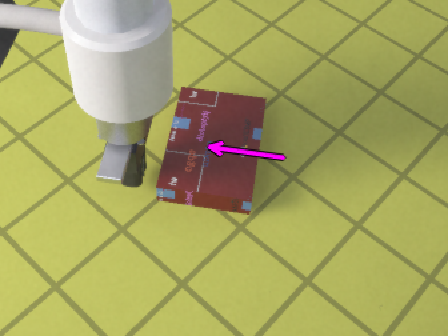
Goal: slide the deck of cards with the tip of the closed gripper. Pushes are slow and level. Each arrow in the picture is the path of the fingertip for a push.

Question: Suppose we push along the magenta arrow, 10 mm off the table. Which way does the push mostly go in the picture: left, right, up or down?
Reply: left

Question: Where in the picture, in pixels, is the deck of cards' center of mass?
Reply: [213, 147]

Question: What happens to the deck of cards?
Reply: It slides along with almost no turn.
